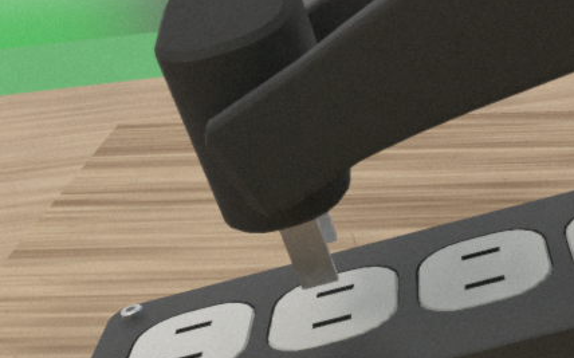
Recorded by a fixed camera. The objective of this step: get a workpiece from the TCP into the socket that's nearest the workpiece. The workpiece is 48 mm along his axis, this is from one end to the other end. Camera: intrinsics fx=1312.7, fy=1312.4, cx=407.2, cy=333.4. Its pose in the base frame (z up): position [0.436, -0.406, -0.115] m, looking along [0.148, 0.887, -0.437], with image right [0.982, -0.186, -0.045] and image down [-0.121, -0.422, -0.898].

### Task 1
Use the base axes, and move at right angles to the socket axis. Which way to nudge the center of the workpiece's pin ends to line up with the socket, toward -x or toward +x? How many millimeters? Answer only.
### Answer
-x, 0.2 mm
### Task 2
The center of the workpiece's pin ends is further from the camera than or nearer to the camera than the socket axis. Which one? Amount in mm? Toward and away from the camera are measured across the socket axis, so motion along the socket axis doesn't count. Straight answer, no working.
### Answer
nearer, 1.8 mm
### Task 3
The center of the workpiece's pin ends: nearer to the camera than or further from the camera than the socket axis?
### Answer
nearer
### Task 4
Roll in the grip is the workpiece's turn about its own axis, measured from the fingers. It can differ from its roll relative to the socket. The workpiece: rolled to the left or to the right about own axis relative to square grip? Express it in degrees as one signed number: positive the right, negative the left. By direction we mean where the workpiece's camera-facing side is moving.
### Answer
0
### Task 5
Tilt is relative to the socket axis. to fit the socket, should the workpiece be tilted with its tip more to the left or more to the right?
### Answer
left
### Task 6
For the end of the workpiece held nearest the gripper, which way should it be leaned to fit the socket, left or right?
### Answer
right
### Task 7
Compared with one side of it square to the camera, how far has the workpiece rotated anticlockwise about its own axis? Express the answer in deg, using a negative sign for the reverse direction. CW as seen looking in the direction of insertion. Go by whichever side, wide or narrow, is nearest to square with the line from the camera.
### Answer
-11
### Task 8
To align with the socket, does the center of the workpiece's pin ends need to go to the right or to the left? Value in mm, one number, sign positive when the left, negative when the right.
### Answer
0.2
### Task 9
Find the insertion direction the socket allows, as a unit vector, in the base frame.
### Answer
[0.22, -0.04, -0.97]
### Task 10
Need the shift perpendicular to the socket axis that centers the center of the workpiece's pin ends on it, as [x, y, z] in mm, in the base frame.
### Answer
[-0.2, 1.8, -0.1]
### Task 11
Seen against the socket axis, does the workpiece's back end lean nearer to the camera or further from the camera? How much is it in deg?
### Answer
nearer, 10°
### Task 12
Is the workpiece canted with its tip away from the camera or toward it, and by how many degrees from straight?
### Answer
Tip away from the camera, 10°
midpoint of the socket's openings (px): (333, 305)
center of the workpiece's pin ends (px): (320, 263)
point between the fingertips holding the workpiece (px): (244, 134)
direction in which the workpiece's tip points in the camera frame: [0.26, 0.77, 0.58]
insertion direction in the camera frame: [0.27, 0.87, 0.42]
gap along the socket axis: 8.9 mm
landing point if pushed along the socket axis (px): (336, 309)
